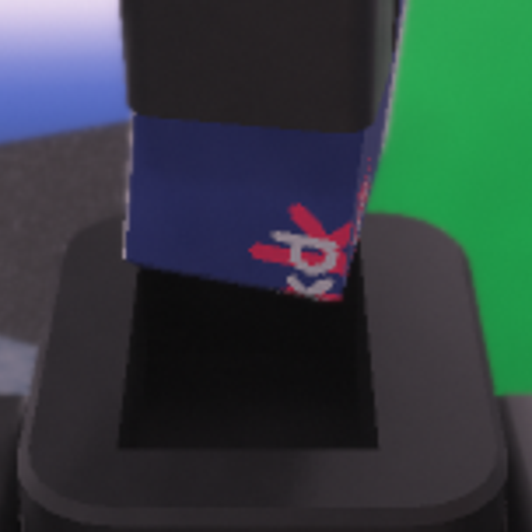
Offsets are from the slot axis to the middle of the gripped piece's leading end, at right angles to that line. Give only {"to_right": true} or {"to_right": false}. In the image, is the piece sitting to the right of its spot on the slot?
{"to_right": true}
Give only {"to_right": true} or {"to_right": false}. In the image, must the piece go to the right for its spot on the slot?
{"to_right": false}
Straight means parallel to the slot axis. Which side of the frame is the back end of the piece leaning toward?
Right
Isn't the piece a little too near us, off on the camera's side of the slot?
No
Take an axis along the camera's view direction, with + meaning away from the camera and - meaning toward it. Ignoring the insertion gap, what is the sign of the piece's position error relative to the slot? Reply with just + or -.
+
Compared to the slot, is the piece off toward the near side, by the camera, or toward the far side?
Toward the far side, 4.6 mm.
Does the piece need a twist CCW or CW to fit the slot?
It needs an 11° twist CCW.
